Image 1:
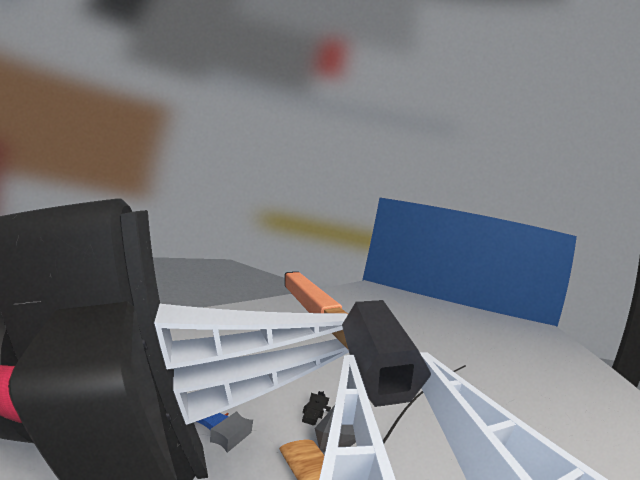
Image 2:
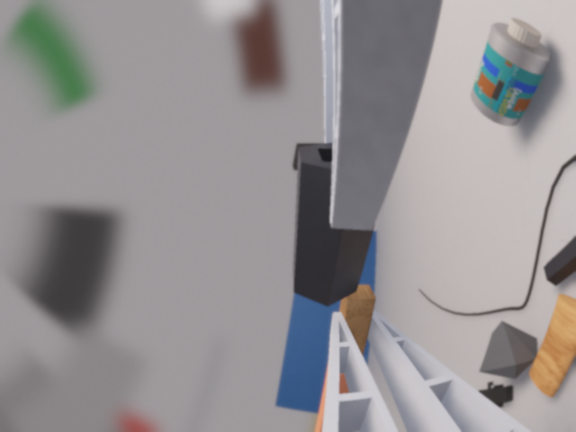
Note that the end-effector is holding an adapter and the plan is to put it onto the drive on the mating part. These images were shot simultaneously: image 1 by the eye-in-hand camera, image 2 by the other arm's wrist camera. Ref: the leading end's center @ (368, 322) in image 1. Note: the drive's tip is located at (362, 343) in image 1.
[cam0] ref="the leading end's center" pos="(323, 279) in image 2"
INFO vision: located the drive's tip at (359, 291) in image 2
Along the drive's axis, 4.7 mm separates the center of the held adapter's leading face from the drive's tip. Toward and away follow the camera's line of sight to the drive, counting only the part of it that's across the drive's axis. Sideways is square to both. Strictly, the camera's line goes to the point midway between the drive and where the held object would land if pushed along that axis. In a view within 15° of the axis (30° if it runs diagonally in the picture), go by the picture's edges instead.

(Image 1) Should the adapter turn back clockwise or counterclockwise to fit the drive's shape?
clockwise
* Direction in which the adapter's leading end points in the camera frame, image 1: [-0.04, -0.15, 0.99]
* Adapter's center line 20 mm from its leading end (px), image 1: (380, 346)
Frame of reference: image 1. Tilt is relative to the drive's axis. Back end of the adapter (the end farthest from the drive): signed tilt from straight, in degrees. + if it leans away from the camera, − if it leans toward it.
-14°
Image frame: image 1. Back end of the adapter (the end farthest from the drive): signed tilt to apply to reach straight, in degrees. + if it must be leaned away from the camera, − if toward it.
14°
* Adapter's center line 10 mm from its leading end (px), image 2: (327, 255)
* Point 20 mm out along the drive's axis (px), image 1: (388, 365)
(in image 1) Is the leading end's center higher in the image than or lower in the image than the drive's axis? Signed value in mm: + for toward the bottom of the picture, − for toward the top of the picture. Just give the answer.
-8
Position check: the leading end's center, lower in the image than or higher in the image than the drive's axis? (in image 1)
Higher
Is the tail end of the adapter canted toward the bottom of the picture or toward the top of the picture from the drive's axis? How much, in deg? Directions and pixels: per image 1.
Down, 13°
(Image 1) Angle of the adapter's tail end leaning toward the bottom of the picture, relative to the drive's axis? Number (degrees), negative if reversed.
13
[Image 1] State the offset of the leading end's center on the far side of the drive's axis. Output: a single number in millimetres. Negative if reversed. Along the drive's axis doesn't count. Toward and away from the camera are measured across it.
-9
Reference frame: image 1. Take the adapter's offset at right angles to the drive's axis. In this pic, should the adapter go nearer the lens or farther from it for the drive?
Farther
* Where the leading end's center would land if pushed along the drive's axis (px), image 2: (322, 292)
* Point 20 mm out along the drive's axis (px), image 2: (366, 233)
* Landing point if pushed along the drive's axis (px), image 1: (363, 318)
